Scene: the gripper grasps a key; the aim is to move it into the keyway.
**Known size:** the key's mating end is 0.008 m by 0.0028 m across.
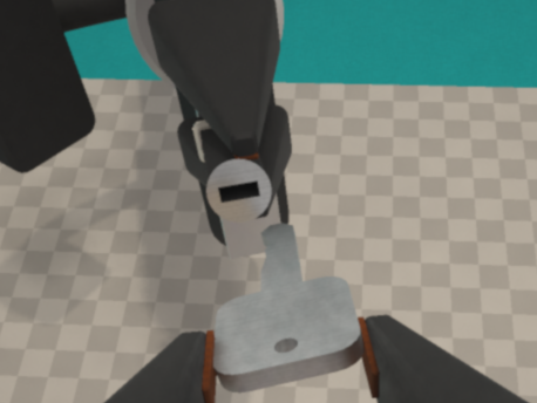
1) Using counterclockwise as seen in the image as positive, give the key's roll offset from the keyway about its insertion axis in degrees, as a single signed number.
6
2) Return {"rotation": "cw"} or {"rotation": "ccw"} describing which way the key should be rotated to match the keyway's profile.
{"rotation": "cw"}
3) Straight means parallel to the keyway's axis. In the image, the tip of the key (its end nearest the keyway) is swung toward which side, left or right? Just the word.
right
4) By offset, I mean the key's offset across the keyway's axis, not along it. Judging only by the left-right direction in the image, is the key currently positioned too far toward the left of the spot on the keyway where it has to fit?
No
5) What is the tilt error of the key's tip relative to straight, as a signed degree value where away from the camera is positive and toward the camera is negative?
+4°
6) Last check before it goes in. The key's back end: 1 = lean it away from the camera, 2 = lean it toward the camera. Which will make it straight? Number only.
1
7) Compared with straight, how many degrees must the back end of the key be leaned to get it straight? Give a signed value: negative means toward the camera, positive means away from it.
+4°
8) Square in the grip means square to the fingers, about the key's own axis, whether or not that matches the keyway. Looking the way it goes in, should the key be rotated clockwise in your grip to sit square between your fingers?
Yes
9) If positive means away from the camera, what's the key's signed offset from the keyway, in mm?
+10.5 mm
